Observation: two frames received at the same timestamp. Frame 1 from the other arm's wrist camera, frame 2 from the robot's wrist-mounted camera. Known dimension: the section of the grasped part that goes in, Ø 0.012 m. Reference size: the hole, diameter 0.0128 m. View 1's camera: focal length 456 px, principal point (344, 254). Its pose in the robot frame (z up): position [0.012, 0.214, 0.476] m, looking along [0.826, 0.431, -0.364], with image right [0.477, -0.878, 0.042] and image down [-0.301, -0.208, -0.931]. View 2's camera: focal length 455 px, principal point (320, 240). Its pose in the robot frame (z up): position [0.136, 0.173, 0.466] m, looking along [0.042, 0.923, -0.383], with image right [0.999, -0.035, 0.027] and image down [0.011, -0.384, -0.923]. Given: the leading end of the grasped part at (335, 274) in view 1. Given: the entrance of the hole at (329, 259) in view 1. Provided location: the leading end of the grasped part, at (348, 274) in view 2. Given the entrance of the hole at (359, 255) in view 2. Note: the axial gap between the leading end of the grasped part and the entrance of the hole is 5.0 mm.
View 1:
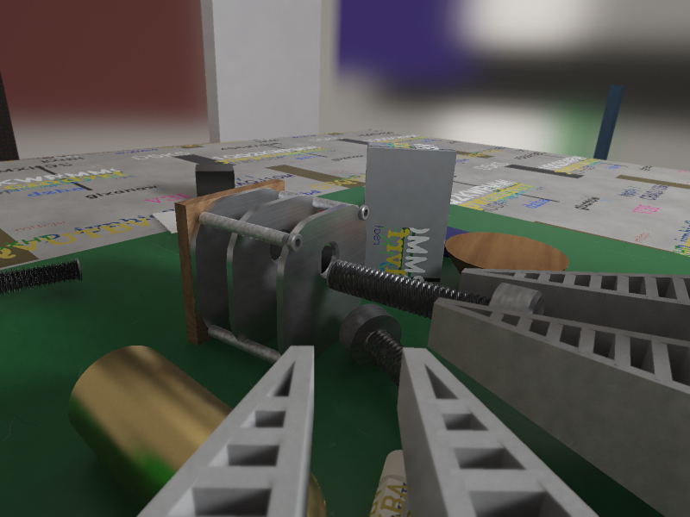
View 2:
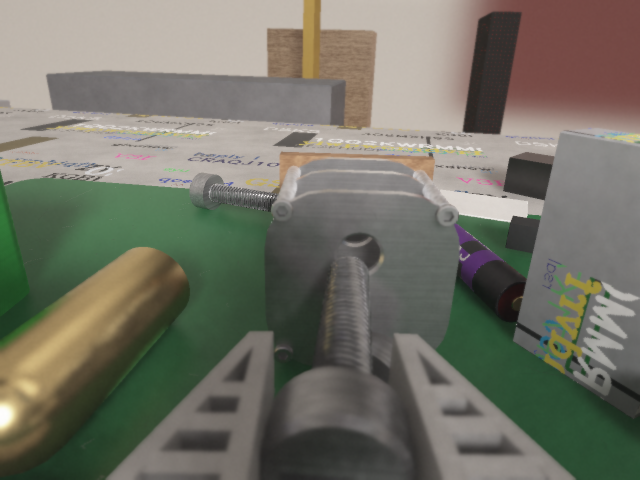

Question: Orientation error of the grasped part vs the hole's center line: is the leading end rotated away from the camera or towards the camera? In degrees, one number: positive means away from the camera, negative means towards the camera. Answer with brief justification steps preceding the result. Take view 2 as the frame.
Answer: If it were straight, the grasped part would be seen about 27° from end-on
It's seen about 24° from end-on
Its rear end leans 27 - 24 = 3° towards the camera, so its leading end points away from the camera
Answer: 3
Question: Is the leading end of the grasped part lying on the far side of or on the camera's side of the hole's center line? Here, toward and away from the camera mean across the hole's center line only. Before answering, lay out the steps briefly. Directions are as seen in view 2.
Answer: View 2: leading end at (348, 274), hole at (359, 255)
View 1: leading end at (335, 274), hole at (329, 259)
Let g be the gap along the axis, d the offset away from view 2's camera, and s the offset to the right in view 2
s ≈ -3.7 mm
In view 2 it looks 4.9 mm out along the axis: 0.42 g + 0.91 d + 0.03 s = 4.9
In view 1 it looks 3.7 mm out along the axis: 0.86 g + 0.29 d + 0.42 s = 3.7
Solving: g = 5.0 mm, d = 3.2 mm
Answer: Far side
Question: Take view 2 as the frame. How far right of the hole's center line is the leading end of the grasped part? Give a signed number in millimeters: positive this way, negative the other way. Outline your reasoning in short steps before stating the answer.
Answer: Leading end at (348, 274), hole at (359, 255)
Gap along the axis ≈ 5.0 mm
Pushed straight in, it lands at (347, 266)
Its miss has a component of 12.3 px left
Scale that way ≈ 3.37 px/mm
Offset = 12.3 / 3.37 = 3.6 mm
Answer: -3.6
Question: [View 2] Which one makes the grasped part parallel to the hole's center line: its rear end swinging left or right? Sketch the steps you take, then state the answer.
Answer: Leading end at (348, 274)
50 mm back along its center line: (341, 383)
If it were straight, that would be at (357, 395)
The difference has a component of 15.1 px left
At about 5.37 px/mm, that's 15.1 / 5.37 = 2.8 mm
Its rear end leans asin(2.8 / 50) = 3° that way, so its leading end points right
Answer: Right
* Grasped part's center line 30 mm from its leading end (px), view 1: (405, 293)
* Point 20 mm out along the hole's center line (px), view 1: (374, 272)
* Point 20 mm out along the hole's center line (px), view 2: (363, 288)
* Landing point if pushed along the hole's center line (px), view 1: (324, 271)
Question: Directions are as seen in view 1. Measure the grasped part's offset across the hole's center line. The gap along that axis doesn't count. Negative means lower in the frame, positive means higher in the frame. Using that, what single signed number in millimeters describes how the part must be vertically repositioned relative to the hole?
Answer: +4.7 mm
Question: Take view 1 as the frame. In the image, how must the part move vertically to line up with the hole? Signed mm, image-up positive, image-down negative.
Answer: +4.7 mm
